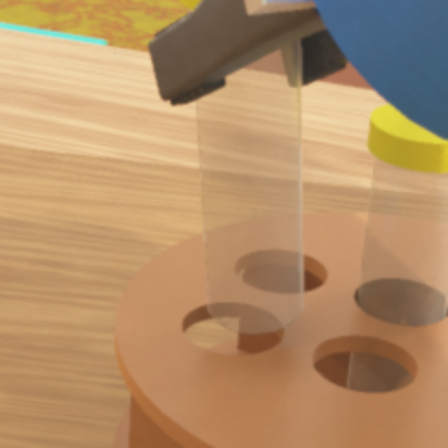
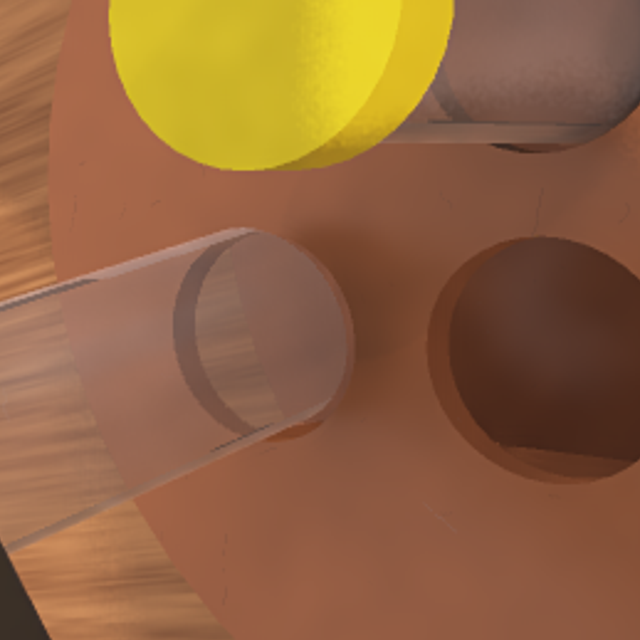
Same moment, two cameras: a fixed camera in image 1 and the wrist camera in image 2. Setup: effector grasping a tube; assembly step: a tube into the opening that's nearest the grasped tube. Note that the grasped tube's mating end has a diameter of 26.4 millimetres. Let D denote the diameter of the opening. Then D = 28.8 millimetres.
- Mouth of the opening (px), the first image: (233, 327)
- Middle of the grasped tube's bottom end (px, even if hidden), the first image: (255, 306)
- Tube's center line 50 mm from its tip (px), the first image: (250, 151)
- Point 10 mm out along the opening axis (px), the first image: (235, 296)
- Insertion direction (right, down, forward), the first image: [-0.07, 0.91, 0.40]
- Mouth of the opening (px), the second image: (258, 336)
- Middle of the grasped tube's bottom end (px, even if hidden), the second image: (260, 324)
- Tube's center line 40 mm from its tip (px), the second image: (48, 406)
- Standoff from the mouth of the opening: 7.0 mm
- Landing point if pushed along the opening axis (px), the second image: (292, 320)
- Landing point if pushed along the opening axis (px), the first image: (253, 328)

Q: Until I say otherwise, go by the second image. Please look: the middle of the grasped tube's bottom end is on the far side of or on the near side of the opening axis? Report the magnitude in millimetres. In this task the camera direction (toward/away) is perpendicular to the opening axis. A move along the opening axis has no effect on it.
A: Near side, 5.6 mm

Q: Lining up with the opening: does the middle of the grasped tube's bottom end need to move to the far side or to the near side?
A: Far side

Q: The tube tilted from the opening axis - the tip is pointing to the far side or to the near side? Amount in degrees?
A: Near side, 4 degrees

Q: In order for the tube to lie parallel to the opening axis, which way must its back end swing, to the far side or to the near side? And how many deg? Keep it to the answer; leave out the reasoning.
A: Near side, 4 degrees

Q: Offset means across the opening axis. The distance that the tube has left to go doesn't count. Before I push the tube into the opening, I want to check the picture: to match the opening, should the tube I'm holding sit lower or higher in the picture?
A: lower

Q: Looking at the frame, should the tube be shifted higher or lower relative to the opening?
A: Lower
